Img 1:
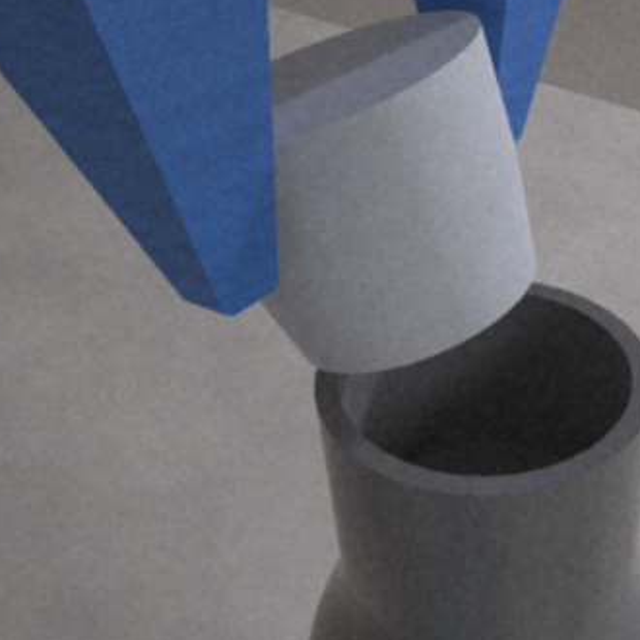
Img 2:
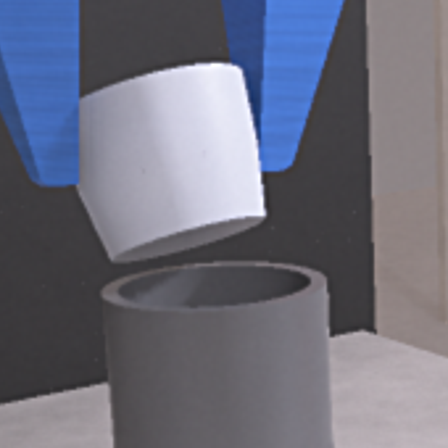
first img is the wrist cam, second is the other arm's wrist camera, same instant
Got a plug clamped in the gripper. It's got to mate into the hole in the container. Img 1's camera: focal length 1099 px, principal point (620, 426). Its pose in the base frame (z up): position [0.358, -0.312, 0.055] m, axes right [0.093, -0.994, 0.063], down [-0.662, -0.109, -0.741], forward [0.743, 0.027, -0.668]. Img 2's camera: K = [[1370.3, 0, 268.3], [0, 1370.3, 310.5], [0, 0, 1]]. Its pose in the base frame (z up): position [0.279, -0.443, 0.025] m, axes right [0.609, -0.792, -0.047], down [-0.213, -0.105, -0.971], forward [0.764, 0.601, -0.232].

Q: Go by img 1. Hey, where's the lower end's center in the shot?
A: (418, 300)

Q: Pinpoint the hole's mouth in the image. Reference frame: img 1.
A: (487, 374)

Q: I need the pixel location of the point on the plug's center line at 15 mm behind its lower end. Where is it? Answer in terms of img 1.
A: (363, 180)

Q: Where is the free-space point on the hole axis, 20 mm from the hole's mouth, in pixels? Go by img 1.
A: (484, 223)

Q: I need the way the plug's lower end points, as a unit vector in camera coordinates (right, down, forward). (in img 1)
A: [0.28, 0.78, 0.56]

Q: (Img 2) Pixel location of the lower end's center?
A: (188, 239)

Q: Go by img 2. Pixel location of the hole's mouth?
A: (214, 284)

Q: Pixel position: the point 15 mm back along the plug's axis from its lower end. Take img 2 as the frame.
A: (165, 158)

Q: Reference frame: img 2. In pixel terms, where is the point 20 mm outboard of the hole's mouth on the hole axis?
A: (207, 169)

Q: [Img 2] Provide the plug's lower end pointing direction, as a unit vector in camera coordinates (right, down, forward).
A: [0.28, 0.96, -0.05]

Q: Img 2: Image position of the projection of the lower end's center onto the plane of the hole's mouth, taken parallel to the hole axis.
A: (190, 276)

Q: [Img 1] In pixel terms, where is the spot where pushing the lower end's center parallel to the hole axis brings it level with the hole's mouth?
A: (421, 346)

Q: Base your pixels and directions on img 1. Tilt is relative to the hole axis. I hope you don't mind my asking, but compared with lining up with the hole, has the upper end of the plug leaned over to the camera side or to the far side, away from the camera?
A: Far side

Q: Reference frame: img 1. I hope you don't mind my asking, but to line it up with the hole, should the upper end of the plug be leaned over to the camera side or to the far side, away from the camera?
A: Camera side

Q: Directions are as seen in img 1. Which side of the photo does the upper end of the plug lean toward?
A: The left.

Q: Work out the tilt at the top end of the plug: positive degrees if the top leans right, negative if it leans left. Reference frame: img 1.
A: -19°

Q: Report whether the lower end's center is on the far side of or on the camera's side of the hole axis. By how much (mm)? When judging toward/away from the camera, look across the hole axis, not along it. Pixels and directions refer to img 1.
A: 6 mm to the far side

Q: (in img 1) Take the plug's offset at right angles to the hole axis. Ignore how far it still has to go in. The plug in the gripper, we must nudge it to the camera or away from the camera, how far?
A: To the camera, 6 mm.

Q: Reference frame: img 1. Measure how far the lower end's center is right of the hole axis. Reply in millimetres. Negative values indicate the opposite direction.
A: -7

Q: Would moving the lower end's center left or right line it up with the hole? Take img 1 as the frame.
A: right

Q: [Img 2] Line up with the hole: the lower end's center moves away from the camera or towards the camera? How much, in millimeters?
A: 8 mm towards

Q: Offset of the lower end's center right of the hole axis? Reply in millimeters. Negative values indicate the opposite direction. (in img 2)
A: -4

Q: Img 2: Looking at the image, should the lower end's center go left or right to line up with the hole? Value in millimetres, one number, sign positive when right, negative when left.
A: 4
